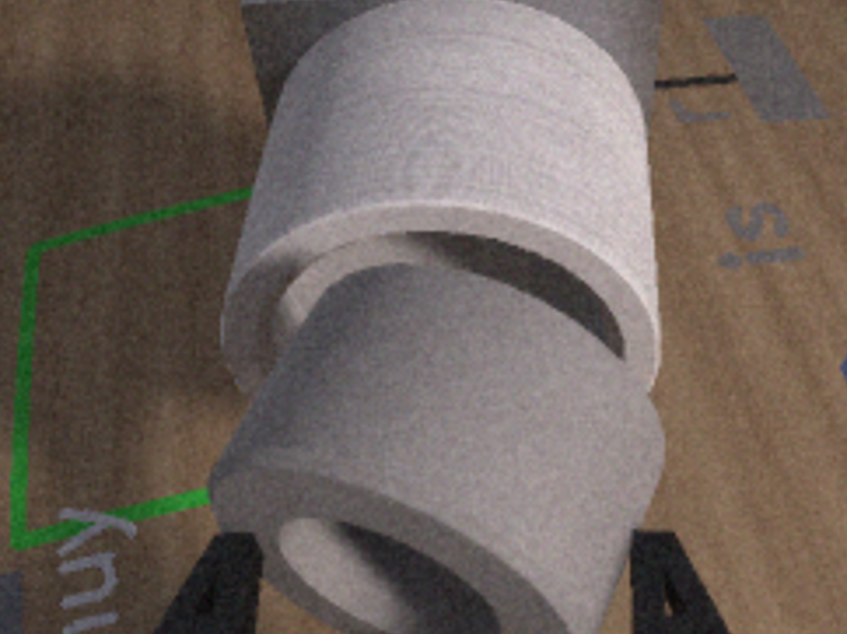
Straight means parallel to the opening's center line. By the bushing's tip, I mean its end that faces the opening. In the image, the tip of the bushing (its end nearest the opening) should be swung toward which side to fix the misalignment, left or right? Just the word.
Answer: left
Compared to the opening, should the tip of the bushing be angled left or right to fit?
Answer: Left.
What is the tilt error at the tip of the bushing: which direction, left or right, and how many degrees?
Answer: Right, 20.3°
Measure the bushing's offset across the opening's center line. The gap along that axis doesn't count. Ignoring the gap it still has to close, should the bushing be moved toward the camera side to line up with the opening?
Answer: No
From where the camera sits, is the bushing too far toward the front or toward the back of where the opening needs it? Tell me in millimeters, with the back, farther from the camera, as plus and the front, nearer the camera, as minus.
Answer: -11.0 mm
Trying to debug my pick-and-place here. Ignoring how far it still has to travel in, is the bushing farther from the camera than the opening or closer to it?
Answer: Closer
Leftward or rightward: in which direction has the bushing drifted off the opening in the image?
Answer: Rightward
